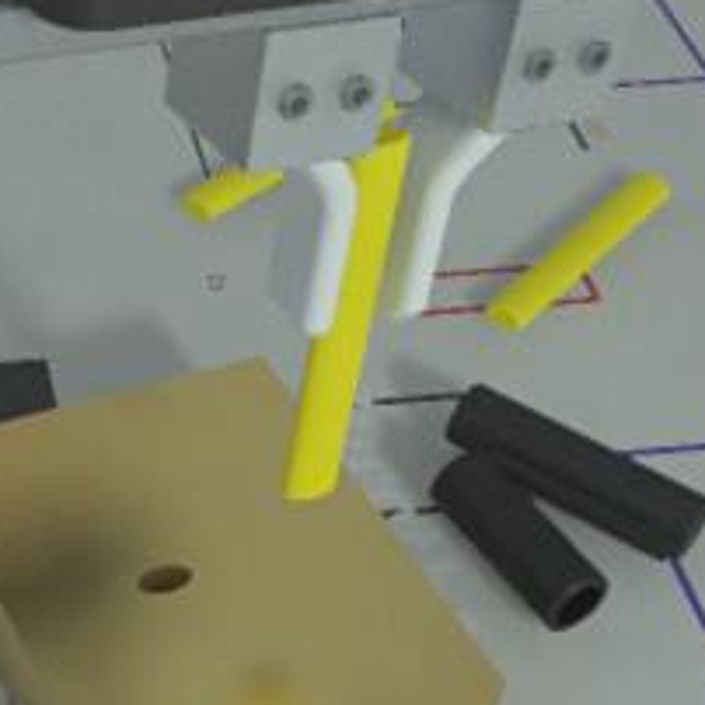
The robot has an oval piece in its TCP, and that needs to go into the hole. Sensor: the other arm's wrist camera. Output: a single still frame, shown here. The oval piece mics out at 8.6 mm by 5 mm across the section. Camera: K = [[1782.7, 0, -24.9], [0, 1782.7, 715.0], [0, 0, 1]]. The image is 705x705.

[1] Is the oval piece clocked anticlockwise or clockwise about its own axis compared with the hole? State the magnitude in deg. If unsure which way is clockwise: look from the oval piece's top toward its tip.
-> Anticlockwise, 2°
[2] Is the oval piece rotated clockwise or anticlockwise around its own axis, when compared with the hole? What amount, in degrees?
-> Anticlockwise, 2°
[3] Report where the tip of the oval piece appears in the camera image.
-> (307, 489)
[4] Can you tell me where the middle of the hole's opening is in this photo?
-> (165, 579)
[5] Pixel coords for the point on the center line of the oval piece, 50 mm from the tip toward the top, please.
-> (367, 197)
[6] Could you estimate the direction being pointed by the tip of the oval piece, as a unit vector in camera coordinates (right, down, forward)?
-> [0.00, 0.63, 0.78]
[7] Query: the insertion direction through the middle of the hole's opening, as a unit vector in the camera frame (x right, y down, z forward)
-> [0.00, 0.63, 0.78]
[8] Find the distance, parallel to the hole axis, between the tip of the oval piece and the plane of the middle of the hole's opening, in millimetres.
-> 21.6 mm
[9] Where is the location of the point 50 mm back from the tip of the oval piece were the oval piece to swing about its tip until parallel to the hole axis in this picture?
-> (366, 197)
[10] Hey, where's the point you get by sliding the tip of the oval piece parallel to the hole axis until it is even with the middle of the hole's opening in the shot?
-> (287, 589)
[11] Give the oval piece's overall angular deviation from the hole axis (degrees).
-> 0°
